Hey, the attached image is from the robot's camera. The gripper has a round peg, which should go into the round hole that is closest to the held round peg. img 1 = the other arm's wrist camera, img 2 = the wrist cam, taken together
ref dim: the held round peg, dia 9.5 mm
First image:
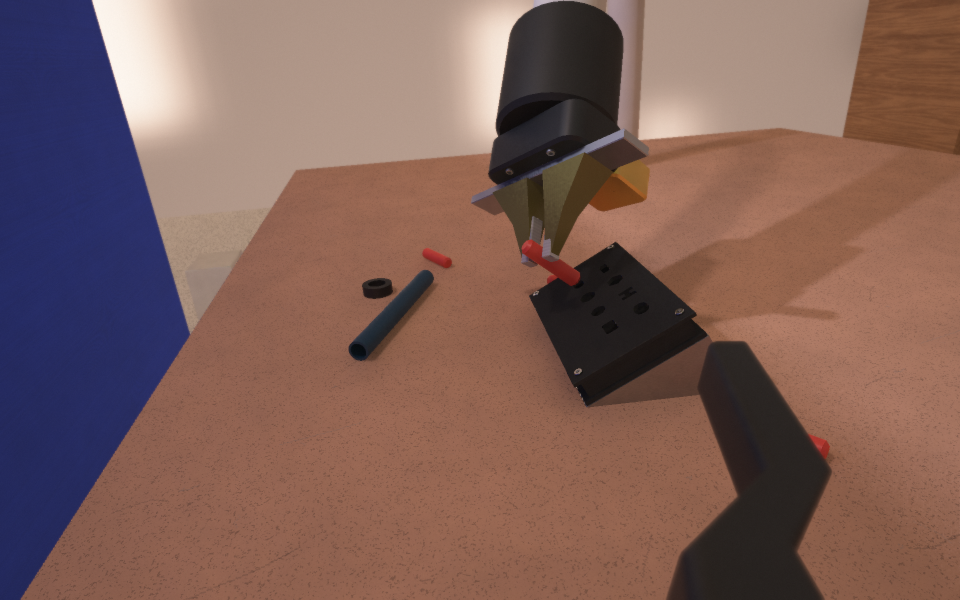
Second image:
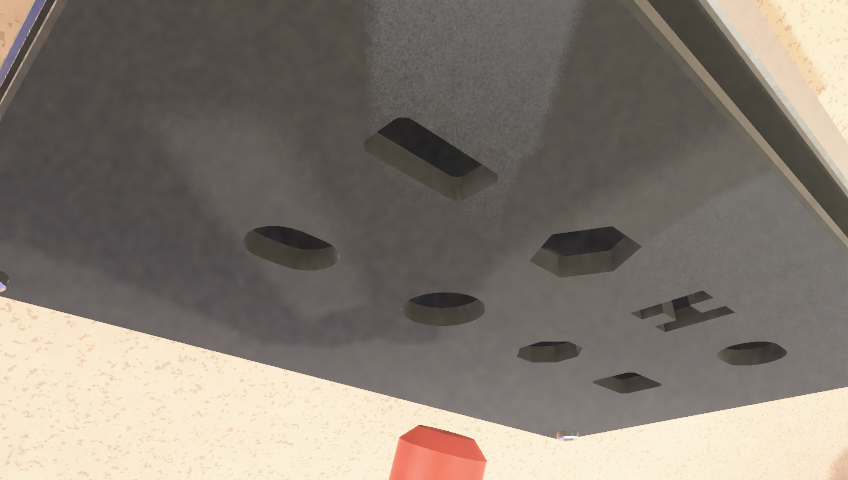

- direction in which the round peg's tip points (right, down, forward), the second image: [0.24, -0.94, 0.22]
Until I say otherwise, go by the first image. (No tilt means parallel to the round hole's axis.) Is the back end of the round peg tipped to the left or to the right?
left
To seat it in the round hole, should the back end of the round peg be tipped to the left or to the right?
right
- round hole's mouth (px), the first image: (587, 297)
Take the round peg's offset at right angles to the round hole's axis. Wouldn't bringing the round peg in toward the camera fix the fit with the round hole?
No
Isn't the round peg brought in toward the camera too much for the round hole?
Yes
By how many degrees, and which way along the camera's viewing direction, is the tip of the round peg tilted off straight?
2° away from the camera
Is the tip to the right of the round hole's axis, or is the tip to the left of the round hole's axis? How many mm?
left, 0.5 mm
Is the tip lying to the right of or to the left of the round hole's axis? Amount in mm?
left, 0.5 mm
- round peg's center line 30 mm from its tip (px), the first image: (537, 253)
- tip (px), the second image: (446, 432)
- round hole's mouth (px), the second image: (443, 310)
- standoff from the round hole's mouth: 13.7 mm
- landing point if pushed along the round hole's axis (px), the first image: (587, 297)
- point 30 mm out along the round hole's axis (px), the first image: (564, 257)
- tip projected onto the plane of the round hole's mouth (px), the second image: (444, 312)
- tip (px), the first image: (576, 280)
